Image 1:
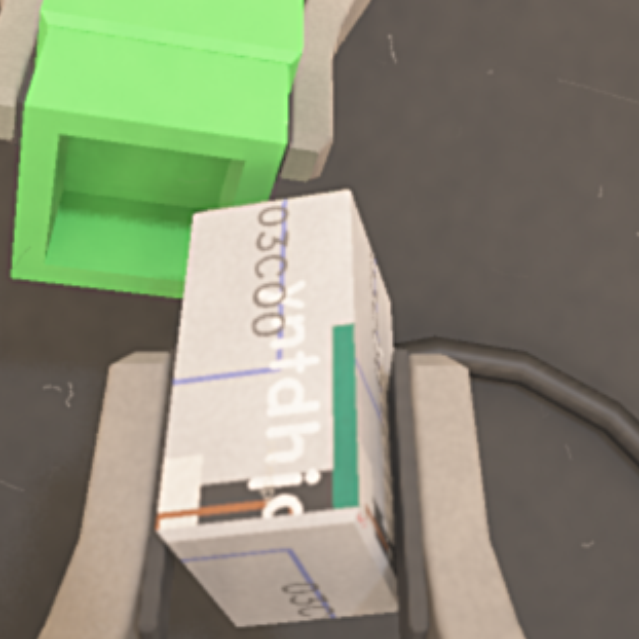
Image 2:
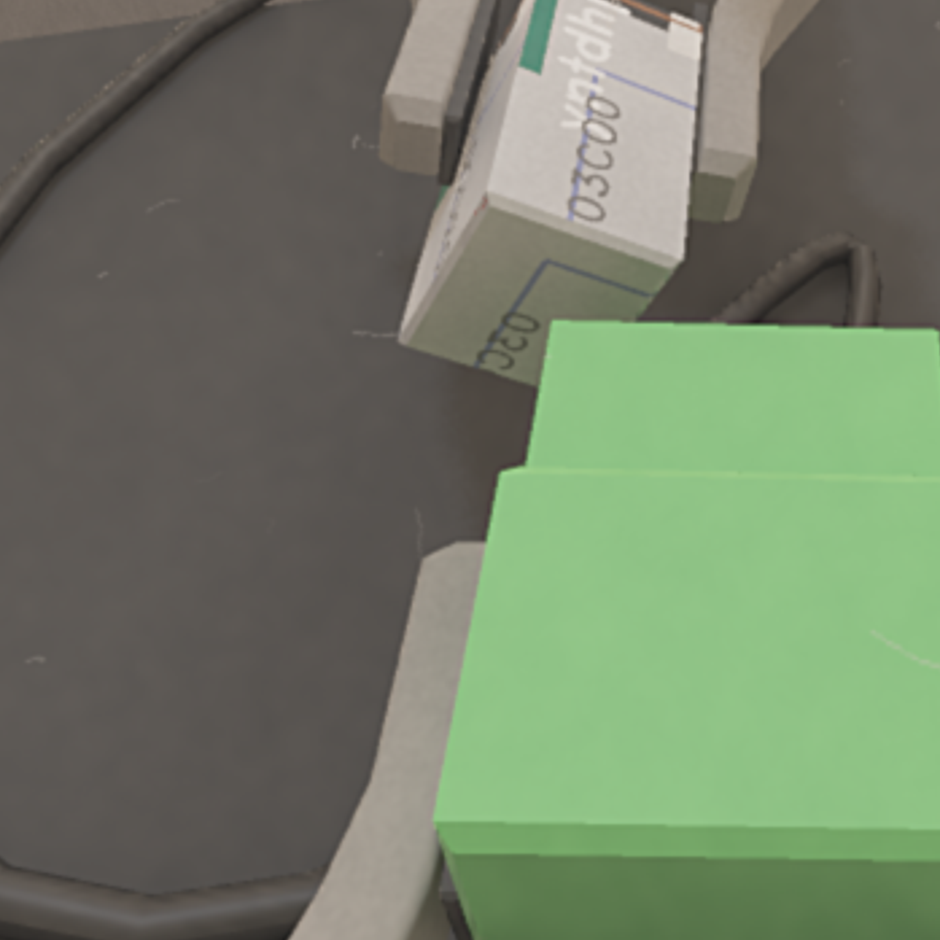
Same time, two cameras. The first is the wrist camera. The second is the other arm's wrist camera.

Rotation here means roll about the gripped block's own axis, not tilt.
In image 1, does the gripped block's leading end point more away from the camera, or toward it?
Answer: Away

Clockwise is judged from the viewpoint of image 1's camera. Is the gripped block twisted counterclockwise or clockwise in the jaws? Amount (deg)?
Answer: 15° counterclockwise

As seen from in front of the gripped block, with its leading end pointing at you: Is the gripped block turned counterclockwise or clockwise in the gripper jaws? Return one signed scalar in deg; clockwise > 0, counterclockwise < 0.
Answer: +15
